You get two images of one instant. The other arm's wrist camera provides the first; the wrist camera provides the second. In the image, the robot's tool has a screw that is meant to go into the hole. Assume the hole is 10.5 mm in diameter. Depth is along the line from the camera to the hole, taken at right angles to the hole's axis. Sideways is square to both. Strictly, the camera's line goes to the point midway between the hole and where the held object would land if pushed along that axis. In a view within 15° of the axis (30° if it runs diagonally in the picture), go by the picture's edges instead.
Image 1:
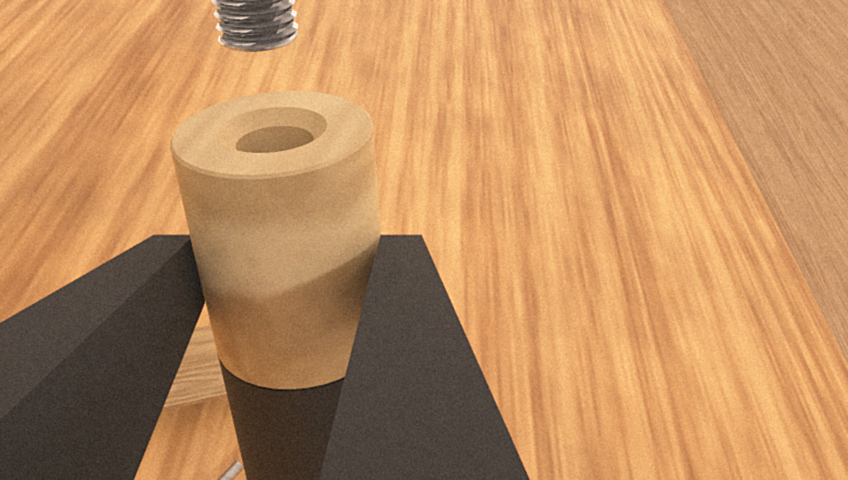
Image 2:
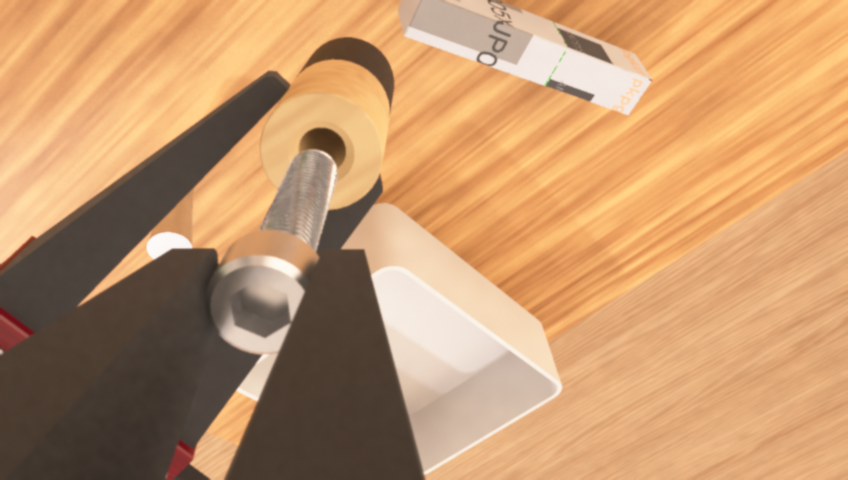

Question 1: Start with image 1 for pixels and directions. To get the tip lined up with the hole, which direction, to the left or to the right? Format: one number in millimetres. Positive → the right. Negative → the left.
0
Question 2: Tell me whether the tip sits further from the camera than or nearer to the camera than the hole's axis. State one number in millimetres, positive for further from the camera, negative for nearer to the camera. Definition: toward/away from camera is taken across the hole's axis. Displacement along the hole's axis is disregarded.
0
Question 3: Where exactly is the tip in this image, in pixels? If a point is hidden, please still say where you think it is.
(259, 39)
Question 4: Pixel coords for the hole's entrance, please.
(272, 128)
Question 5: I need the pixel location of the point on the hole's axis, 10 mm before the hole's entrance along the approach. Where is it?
(261, 56)
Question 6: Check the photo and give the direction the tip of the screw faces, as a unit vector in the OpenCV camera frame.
[0.02, 0.84, 0.54]
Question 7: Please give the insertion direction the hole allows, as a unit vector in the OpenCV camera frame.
[0.02, 0.84, 0.54]
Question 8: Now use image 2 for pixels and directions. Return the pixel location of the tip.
(313, 171)
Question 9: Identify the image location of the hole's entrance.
(321, 153)
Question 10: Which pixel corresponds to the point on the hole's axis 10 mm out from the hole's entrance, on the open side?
(315, 168)
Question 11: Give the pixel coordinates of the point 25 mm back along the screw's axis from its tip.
(295, 218)
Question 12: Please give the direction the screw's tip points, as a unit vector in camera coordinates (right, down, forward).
[-0.02, -0.40, 0.91]
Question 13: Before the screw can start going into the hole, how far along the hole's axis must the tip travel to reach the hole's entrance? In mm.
12 mm
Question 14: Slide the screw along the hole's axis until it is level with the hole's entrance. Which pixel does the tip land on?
(321, 153)
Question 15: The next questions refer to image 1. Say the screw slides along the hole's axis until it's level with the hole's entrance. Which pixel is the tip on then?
(272, 128)
